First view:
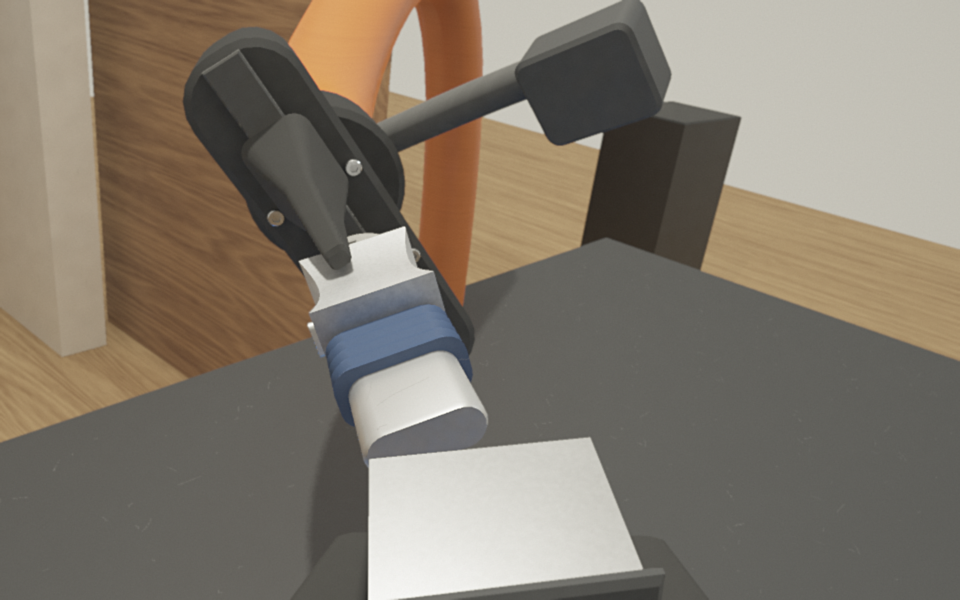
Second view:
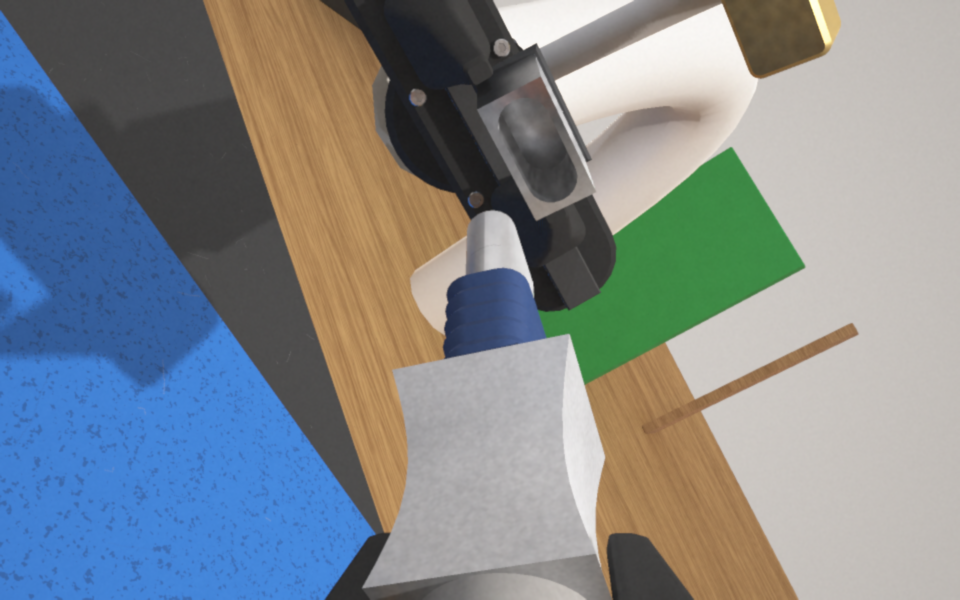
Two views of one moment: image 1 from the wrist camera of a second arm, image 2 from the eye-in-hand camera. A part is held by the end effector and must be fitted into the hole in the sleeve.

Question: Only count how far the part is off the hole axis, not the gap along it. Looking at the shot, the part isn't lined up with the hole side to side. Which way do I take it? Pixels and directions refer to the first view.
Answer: Right
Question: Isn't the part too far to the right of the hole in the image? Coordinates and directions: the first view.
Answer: No
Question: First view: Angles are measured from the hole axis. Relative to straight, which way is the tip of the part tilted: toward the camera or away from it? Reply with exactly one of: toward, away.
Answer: toward
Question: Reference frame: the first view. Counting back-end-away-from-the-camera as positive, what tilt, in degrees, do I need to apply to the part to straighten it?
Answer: -5 degrees
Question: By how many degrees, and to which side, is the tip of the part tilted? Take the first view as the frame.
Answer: 9° to the right
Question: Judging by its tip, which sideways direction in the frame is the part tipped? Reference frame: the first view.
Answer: Right
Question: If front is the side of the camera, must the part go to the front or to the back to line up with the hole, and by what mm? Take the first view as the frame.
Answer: To the front, 12.3 mm.
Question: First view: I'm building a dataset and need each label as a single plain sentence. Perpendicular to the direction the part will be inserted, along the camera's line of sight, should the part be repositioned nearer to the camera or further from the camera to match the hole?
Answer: It should be repositioned nearer to the camera.
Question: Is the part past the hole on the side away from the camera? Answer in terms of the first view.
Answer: Yes
